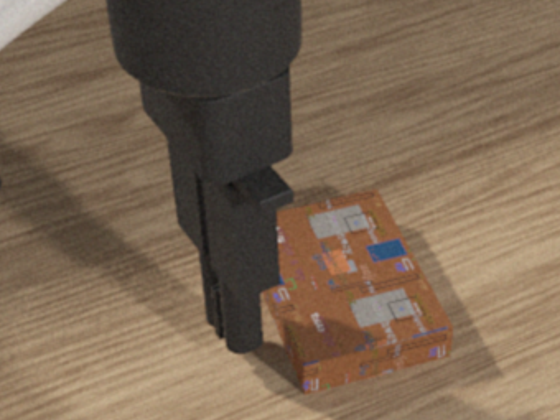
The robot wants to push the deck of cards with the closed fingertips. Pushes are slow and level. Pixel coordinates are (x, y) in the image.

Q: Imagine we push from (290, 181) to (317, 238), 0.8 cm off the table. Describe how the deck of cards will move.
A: It slides along with almost no turn.
